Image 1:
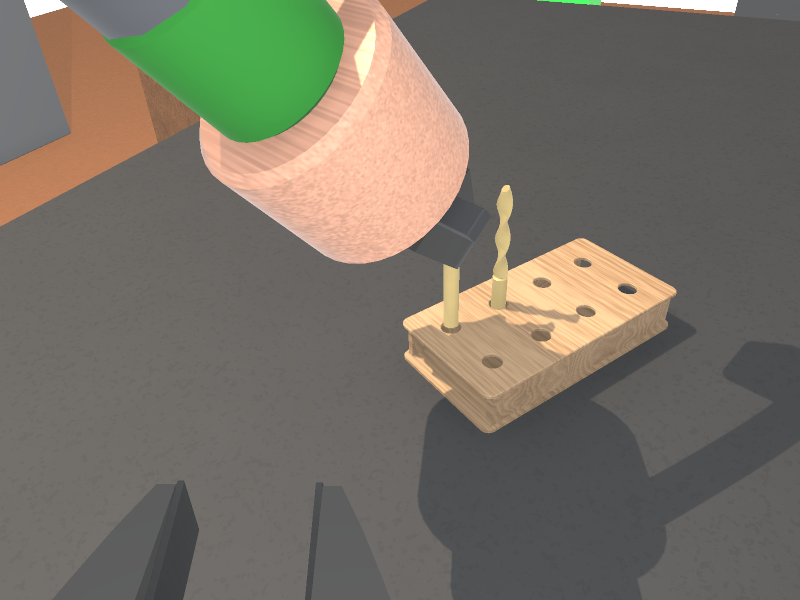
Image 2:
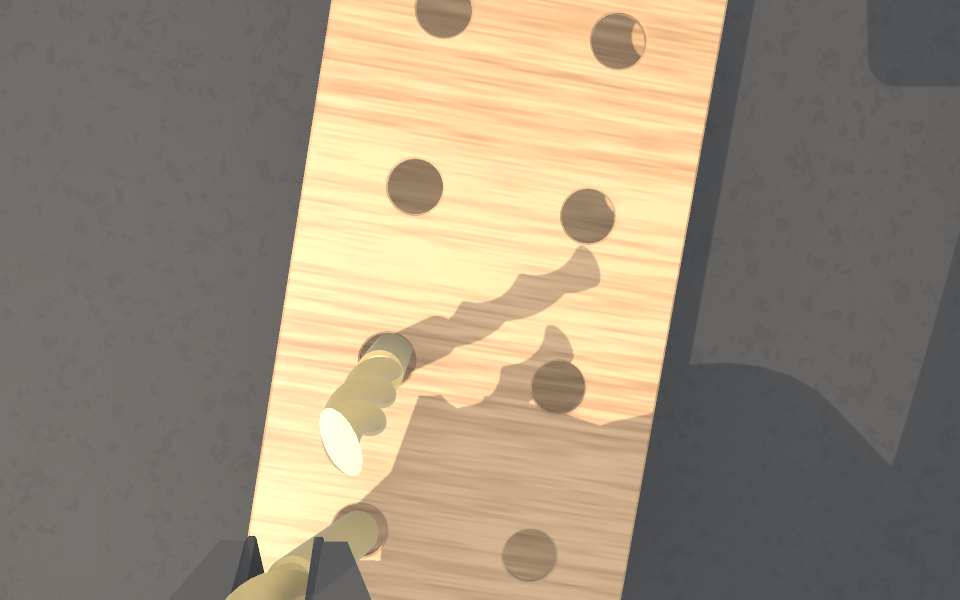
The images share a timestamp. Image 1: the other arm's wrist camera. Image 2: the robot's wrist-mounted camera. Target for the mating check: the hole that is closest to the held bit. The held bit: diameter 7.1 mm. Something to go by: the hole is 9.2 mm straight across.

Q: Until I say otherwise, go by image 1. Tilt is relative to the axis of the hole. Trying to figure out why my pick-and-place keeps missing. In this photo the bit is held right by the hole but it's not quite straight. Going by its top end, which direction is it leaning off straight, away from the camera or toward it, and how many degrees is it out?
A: Away from the camera, 11°
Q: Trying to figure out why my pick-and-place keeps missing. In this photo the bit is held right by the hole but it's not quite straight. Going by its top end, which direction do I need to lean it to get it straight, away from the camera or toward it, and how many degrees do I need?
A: Toward the camera, 11°
